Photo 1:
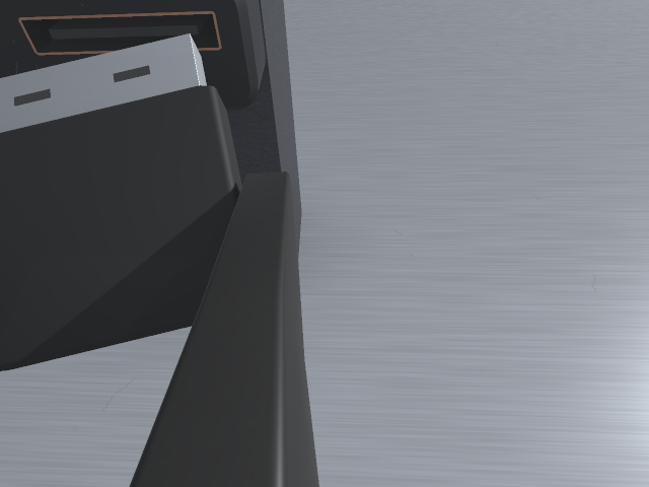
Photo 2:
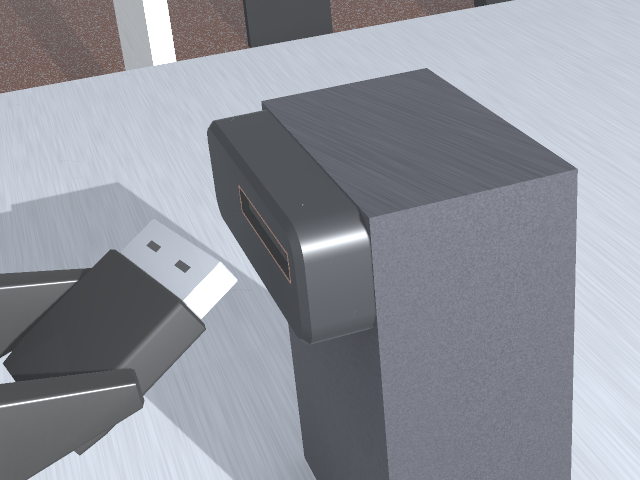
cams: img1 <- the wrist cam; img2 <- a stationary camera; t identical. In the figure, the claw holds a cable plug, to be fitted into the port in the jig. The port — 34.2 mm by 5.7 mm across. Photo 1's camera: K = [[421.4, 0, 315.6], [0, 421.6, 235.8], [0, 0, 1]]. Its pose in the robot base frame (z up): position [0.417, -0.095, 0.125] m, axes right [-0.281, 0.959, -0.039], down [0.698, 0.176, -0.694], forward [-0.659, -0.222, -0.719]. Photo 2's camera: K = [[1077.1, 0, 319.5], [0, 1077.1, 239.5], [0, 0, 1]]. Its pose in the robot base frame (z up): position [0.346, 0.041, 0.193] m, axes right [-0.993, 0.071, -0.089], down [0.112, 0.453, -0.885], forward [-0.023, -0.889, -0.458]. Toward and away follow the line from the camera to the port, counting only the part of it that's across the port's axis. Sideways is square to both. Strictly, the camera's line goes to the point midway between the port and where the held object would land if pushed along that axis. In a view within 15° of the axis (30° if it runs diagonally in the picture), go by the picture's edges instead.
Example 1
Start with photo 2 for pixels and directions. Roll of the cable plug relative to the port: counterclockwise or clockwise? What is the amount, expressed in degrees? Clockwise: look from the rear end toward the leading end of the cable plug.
counterclockwise, 3.8°
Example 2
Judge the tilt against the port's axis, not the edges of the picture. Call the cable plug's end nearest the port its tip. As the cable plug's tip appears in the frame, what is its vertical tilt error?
Tip tilted up
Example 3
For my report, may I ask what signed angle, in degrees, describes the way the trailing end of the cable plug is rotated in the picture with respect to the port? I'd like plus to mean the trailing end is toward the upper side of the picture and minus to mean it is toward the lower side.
-32.7°
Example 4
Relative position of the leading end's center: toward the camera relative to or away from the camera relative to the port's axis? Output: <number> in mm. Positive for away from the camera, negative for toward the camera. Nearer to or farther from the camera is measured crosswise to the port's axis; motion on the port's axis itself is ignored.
0.1
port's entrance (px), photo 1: (121, 33)
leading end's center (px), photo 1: (89, 69)
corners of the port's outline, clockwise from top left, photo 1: (20, 20), (212, 13), (219, 47), (37, 52)
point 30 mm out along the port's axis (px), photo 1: (41, 123)
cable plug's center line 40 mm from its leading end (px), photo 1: (119, 325)
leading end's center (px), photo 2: (193, 247)
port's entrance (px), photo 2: (263, 231)
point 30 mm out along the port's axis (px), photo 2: (114, 266)
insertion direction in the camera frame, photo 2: [0.94, -0.22, 0.25]
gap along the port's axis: 14.3 mm
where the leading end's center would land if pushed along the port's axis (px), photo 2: (263, 231)
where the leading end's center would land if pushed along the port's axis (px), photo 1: (121, 34)
